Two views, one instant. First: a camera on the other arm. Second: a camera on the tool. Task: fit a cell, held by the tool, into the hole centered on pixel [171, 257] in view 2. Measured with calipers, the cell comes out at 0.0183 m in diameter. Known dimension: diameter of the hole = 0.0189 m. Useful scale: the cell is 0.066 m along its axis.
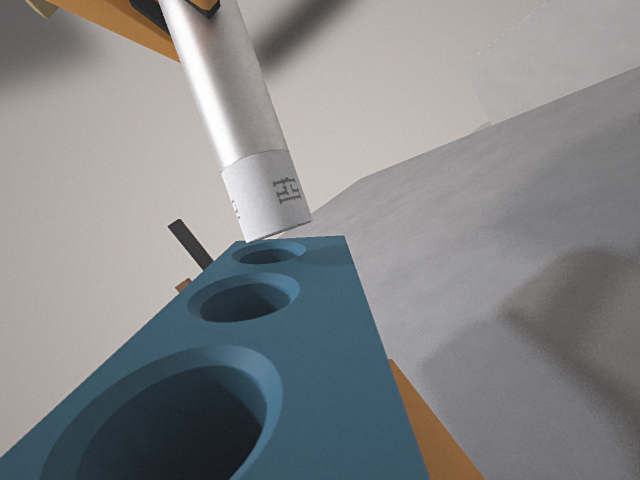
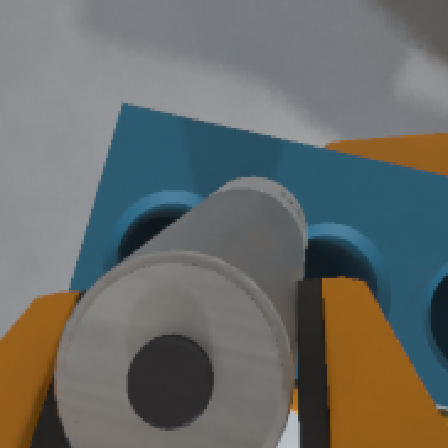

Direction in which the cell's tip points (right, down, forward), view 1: [0.33, 0.94, 0.06]
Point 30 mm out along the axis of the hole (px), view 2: [183, 246]
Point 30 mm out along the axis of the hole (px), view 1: [258, 151]
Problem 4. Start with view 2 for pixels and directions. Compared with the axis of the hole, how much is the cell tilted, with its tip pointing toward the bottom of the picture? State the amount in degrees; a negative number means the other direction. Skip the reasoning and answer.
-14
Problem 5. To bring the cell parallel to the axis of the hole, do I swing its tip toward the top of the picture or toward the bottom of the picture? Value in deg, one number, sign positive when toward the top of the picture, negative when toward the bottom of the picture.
-14
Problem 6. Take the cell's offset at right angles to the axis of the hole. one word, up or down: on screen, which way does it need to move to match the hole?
down
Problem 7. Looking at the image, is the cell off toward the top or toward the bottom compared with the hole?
It's off toward the top of the image.
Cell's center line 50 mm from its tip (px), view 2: [204, 319]
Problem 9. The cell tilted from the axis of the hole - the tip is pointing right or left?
Right
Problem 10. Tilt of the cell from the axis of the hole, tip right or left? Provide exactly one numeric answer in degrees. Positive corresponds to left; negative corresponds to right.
-14
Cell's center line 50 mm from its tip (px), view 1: [214, 45]
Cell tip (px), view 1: [280, 232]
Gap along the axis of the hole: 8.7 mm
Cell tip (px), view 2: [252, 231]
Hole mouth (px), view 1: [269, 251]
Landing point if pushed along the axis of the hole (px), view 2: [245, 236]
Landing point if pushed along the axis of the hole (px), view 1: [283, 263]
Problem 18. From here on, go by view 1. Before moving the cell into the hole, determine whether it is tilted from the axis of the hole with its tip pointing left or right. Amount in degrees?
Right, 14 degrees
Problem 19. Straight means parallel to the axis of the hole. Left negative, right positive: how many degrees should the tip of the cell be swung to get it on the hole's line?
-14°
